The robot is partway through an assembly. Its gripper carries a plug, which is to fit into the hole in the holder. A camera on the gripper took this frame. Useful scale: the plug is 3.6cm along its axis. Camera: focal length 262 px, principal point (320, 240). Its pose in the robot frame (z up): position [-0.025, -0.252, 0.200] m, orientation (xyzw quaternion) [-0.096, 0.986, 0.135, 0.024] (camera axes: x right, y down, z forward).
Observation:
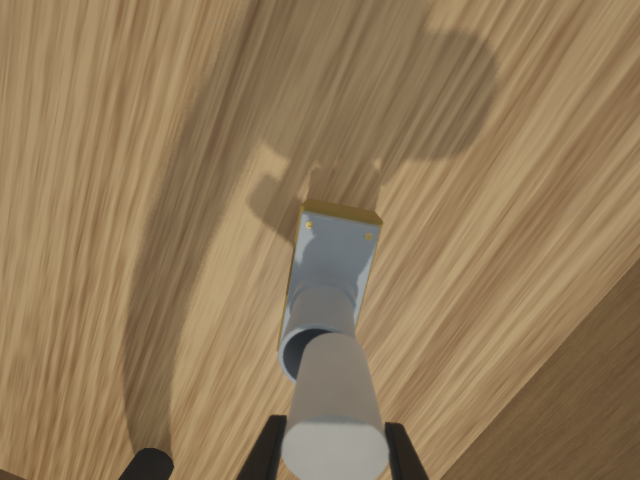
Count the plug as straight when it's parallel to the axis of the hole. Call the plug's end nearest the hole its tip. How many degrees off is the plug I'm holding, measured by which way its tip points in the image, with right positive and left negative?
-2°
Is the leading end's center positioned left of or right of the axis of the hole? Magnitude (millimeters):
Right, 6.9 mm
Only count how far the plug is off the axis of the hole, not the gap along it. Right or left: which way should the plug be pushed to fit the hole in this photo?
It should be pushed to the left.
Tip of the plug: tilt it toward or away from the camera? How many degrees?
Away, 3°
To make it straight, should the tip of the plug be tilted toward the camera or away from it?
The tip should be tilted 3° away from the camera.
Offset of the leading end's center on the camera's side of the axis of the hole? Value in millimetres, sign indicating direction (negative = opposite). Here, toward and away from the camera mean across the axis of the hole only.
1.6
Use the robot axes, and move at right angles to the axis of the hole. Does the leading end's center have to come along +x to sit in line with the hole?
Yes
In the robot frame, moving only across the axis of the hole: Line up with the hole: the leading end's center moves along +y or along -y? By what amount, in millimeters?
+y, 2.5 mm
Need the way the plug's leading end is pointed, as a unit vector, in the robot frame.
[0.03, -0.05, -1.00]
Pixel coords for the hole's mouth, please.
(317, 359)
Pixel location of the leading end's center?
(334, 359)
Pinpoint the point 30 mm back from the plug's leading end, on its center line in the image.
(334, 433)
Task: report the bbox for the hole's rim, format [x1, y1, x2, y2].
[282, 328, 352, 388]
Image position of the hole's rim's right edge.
(352, 362)
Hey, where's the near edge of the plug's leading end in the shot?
(336, 332)
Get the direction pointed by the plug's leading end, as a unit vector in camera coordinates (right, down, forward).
[0.05, -0.31, 0.95]
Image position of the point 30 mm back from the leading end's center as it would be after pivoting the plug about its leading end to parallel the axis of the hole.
(332, 428)
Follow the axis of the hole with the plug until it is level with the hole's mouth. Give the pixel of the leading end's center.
(334, 357)
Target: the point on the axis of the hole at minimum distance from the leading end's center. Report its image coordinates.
(317, 361)
